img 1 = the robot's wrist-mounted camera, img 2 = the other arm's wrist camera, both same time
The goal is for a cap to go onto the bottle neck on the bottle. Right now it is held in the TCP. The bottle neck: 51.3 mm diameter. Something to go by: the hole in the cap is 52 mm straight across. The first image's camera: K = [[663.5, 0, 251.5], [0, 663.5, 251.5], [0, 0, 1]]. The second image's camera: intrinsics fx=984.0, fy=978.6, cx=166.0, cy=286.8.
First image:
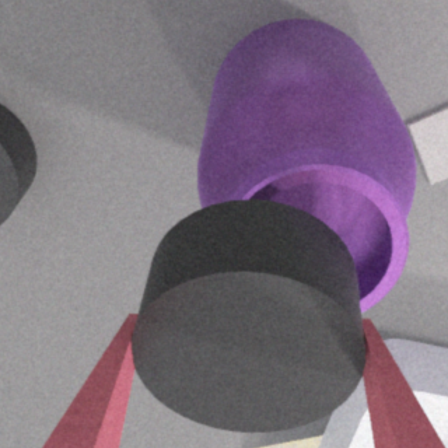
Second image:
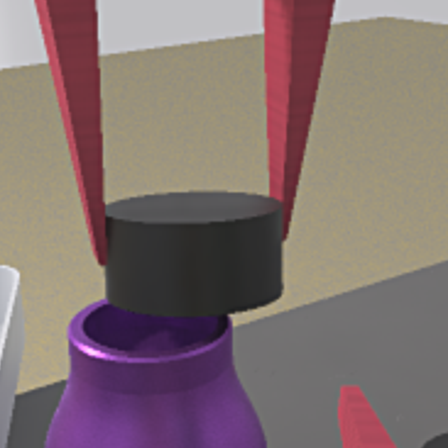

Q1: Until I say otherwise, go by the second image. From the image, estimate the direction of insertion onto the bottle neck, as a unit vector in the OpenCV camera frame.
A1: [0.03, 0.92, 0.39]
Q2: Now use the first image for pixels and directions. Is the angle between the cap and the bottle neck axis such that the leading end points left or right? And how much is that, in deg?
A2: right, 3°
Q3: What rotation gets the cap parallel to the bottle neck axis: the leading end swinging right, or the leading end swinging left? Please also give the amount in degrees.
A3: left, 3°
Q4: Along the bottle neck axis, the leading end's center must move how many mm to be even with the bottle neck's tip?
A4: 4.2 mm
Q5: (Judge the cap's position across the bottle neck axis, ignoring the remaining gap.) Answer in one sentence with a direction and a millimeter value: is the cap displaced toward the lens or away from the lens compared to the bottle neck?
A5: It is displaced 6.6 mm away from the lens.
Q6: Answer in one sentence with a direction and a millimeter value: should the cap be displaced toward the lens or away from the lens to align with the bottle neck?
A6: It should be displaced 6.6 mm toward the lens.
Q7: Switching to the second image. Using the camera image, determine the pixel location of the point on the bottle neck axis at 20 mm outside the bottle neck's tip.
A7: (147, 262)
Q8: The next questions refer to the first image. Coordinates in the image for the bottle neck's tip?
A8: (315, 252)
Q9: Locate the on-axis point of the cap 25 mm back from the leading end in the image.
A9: (248, 351)
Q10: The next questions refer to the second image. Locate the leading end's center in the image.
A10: (194, 292)
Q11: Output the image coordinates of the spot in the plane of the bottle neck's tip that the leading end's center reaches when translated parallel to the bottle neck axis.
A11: (194, 304)
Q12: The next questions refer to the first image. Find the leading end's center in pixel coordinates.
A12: (253, 284)
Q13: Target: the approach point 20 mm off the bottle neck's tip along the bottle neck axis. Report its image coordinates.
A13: (321, 293)
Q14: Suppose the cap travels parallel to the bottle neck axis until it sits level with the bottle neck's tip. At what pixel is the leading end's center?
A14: (253, 276)
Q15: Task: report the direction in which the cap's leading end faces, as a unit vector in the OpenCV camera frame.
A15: [0.05, -0.62, 0.78]
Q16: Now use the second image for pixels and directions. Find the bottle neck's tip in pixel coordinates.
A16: (149, 322)
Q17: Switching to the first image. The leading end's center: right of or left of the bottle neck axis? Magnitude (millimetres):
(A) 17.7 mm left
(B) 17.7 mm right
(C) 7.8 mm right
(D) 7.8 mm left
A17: A
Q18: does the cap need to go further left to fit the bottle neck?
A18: no
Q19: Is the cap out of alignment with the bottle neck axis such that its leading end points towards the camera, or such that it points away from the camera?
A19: towards
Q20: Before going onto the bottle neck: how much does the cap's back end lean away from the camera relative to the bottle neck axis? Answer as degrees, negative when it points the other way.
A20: 8
